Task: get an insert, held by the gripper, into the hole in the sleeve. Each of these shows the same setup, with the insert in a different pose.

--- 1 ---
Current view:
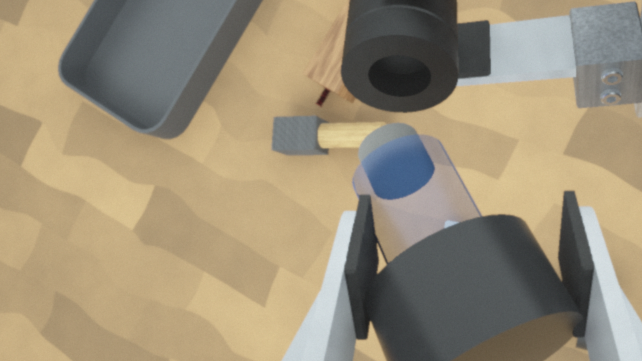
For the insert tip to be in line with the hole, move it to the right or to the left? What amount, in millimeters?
Right, 1.9 mm
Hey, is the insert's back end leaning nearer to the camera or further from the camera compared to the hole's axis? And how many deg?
Nearer, 4.3°
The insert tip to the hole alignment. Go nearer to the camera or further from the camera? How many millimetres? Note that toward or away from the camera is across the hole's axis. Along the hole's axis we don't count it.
Nearer, 5.1 mm
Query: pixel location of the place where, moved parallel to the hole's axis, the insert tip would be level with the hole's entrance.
(390, 90)

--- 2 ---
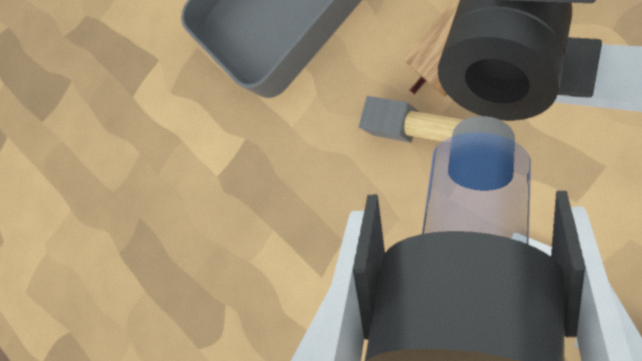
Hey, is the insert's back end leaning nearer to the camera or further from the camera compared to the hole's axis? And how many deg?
Nearer, 1.2°
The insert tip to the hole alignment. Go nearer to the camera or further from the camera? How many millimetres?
Nearer, 8.1 mm
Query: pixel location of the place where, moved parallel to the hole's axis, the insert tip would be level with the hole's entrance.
(491, 104)

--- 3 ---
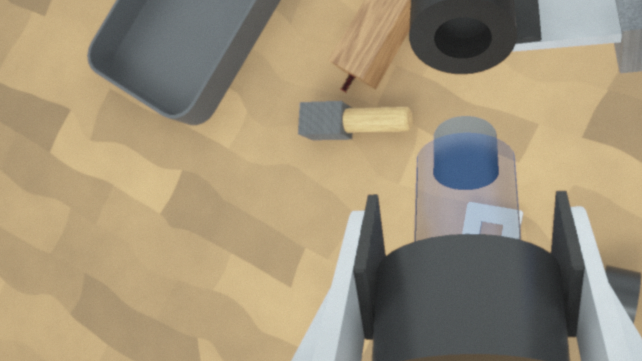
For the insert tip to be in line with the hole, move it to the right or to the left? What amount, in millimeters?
0.0 mm
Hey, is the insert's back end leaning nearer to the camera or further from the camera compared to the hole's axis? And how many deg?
0.0°
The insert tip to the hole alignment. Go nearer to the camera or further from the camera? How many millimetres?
0.0 mm
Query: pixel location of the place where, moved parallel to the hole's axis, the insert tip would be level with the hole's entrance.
(463, 38)

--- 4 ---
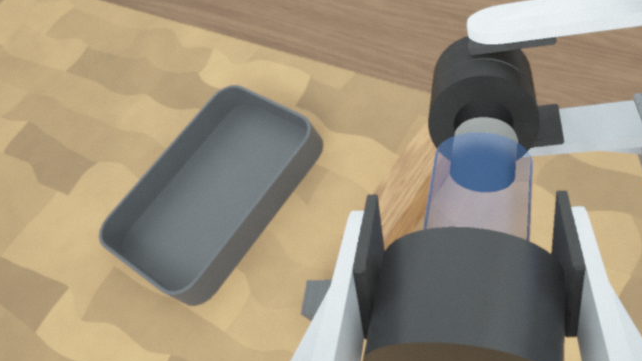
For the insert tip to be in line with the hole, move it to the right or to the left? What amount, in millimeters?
Left, 0.5 mm
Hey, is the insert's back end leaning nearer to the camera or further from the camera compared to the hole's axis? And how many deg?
Further, 18.9°
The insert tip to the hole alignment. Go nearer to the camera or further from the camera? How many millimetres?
Further, 3.7 mm
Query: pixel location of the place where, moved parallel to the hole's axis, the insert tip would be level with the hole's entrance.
(485, 111)

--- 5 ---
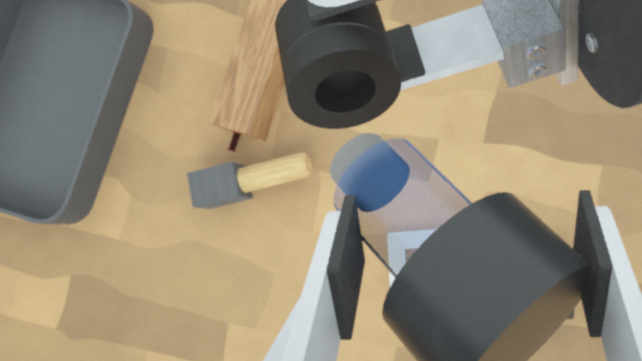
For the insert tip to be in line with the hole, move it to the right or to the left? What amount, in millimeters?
Right, 1.3 mm
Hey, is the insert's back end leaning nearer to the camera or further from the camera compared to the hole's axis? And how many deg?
Nearer, 1.2°
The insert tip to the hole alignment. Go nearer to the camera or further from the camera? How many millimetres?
Nearer, 0.9 mm
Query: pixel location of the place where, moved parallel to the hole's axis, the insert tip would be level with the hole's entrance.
(340, 96)

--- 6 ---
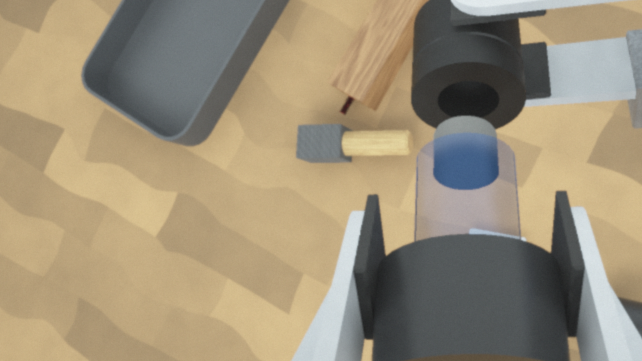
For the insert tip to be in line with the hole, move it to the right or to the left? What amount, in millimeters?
Right, 0.9 mm
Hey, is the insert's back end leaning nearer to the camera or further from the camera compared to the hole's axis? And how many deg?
0.0°
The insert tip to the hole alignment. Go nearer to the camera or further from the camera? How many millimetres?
Further, 1.4 mm
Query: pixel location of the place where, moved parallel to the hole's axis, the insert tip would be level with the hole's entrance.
(464, 97)
